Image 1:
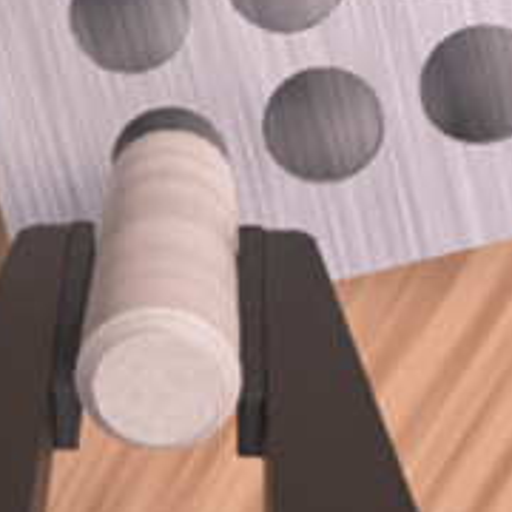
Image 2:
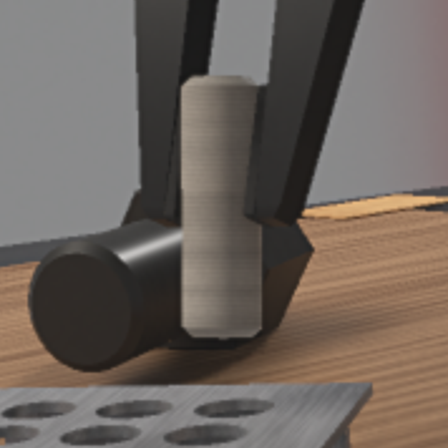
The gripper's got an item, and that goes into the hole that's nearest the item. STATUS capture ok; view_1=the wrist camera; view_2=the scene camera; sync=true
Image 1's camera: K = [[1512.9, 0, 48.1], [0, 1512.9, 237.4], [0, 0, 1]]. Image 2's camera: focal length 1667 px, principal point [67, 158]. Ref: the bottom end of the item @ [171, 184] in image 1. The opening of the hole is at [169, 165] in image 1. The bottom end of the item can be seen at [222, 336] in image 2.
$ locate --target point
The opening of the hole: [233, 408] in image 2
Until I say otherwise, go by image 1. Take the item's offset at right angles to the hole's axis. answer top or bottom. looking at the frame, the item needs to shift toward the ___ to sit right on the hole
bottom
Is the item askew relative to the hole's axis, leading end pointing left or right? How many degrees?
0°
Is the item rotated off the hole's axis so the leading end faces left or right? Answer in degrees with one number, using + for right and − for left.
0
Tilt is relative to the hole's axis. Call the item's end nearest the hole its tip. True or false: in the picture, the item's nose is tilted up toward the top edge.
True
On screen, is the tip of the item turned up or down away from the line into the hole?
up
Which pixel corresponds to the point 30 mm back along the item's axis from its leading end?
[159, 346]
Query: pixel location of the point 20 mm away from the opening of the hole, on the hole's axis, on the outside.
[163, 220]
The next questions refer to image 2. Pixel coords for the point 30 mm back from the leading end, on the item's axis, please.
[220, 121]
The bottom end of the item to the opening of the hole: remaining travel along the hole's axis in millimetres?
10.4 mm
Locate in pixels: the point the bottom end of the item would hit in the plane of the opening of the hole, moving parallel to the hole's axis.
[228, 409]
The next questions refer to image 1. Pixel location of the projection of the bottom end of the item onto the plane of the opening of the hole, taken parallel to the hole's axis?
[173, 157]
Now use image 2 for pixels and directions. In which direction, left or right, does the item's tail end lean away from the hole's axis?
right
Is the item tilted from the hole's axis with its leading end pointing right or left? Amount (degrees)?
left, 5°
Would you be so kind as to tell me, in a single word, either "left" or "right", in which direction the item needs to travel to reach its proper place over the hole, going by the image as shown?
right
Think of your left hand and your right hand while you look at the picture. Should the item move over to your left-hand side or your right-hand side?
It should move over to the right-hand side.
